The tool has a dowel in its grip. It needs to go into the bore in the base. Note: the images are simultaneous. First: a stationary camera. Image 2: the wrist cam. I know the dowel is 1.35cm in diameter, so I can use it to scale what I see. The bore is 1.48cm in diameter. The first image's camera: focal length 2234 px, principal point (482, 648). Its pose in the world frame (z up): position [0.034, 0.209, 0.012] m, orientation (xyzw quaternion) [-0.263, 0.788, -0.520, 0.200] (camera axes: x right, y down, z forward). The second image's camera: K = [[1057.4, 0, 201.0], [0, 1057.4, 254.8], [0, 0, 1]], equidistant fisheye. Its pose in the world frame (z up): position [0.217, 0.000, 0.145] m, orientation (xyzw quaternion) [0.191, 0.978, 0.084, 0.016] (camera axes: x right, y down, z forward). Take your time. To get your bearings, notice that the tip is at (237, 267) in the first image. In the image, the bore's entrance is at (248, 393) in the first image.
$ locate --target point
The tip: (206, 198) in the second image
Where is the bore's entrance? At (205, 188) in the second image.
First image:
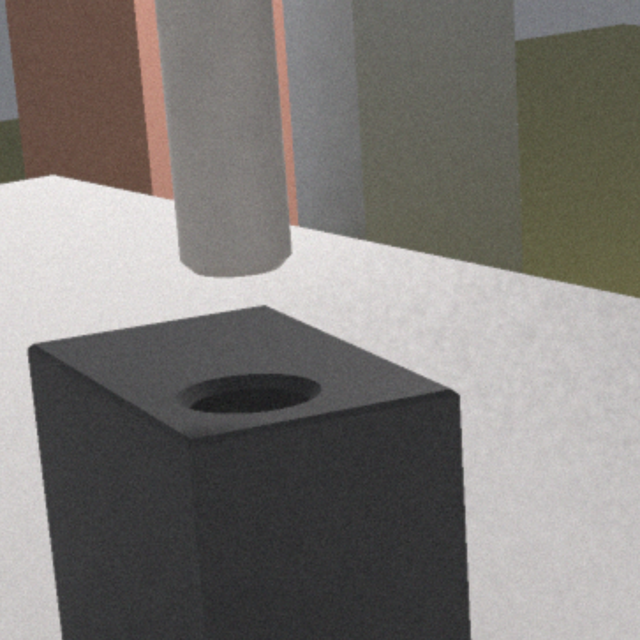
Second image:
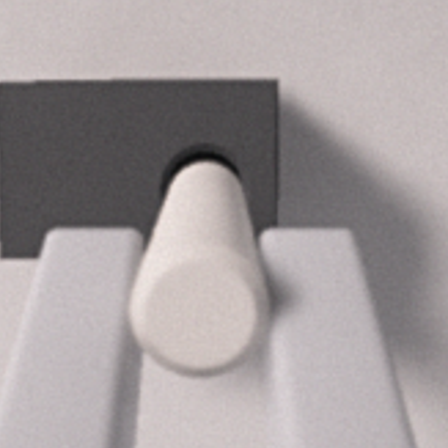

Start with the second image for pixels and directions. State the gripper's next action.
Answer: It's lined up and straight, so slide it straight in.
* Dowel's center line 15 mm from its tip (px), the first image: (226, 141)
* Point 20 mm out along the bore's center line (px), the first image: (235, 230)
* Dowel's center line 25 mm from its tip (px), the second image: (205, 217)
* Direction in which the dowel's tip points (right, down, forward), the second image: [0.01, -0.17, 0.99]
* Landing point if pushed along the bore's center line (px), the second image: (205, 189)
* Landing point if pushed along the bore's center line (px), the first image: (247, 393)
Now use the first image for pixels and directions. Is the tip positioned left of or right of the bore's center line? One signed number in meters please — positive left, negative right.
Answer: 0.0001
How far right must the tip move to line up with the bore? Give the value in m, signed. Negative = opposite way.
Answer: 0.0001
